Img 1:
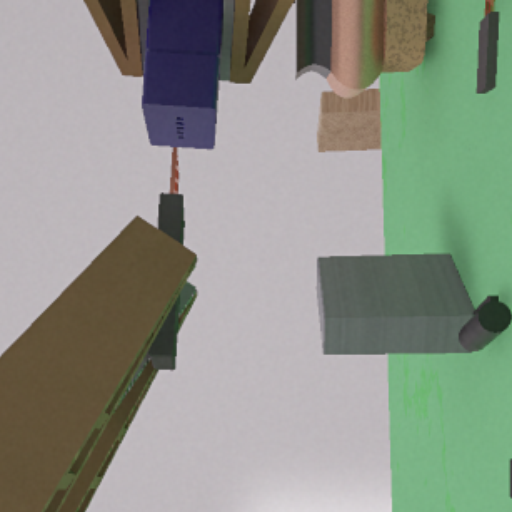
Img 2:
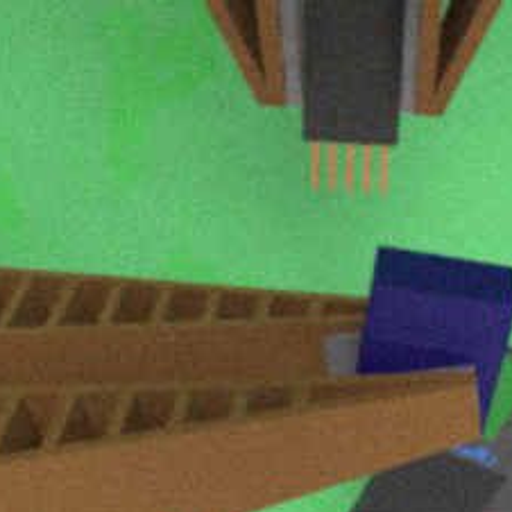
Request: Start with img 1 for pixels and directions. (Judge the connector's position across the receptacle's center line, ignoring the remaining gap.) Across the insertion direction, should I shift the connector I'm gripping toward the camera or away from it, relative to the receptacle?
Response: I should shift it away from the camera.

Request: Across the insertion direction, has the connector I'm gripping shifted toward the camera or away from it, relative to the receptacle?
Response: It has shifted toward the camera.

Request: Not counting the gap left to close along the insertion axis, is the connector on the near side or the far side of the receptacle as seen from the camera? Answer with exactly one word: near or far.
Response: near

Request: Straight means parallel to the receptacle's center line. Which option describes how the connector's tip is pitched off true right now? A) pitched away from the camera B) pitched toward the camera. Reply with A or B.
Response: A

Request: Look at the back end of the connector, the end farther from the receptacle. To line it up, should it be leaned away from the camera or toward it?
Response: Away
